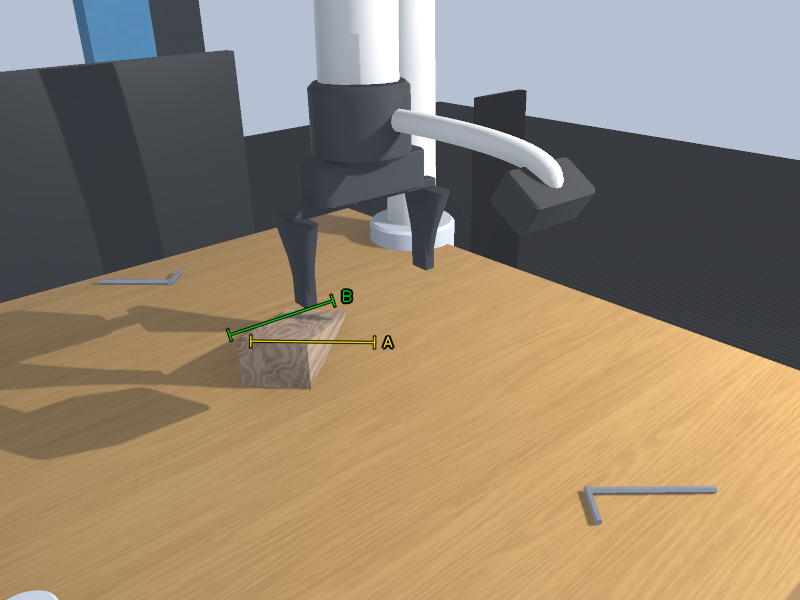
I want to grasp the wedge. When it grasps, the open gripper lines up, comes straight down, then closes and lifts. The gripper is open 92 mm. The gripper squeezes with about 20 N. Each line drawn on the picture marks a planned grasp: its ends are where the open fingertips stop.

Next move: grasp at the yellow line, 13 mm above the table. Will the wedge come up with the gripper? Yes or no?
Yes
